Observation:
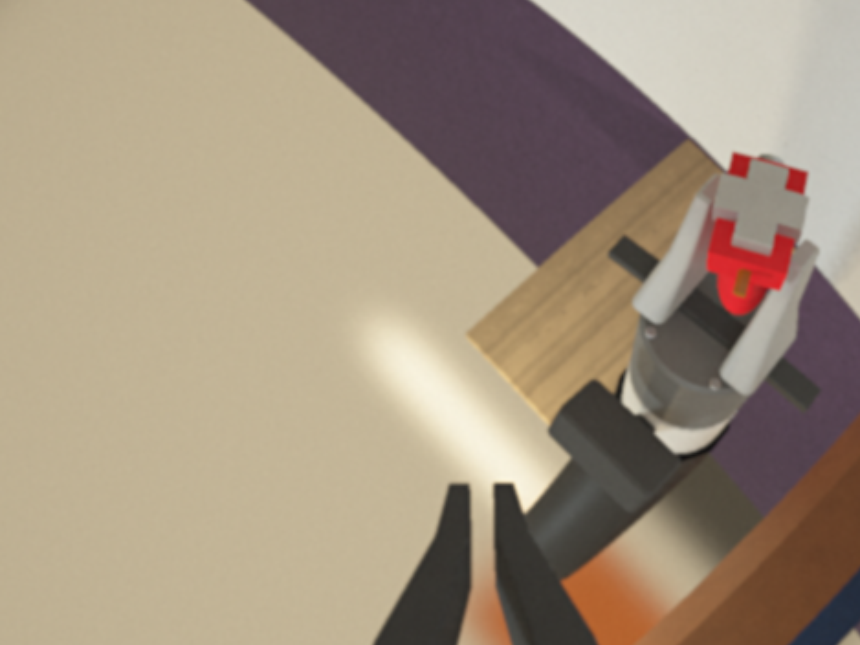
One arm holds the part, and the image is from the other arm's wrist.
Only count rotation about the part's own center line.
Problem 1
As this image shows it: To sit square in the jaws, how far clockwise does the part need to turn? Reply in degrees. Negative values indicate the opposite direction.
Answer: 23

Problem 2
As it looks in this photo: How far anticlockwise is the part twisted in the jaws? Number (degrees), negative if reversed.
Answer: 23
